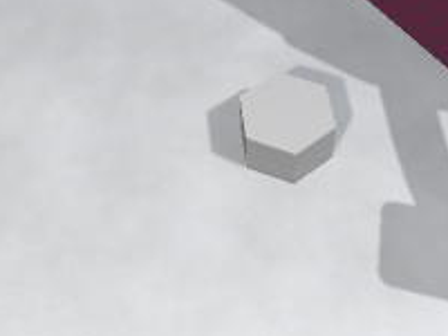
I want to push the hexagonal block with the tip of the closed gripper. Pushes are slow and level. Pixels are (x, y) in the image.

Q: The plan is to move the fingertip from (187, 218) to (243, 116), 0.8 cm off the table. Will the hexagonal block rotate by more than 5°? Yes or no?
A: Yes
